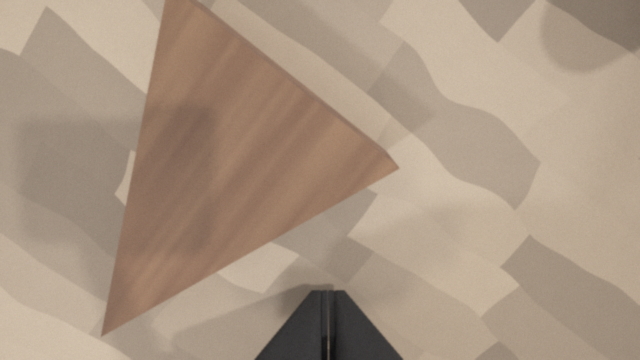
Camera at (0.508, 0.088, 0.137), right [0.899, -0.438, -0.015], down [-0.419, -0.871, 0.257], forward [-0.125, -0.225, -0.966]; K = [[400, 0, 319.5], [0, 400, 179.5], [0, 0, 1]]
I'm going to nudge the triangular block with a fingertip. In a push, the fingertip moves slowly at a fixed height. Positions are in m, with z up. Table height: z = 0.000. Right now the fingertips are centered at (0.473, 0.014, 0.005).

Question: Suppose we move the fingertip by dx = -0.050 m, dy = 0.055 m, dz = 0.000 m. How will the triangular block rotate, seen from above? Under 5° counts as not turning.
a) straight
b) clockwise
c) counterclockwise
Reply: b
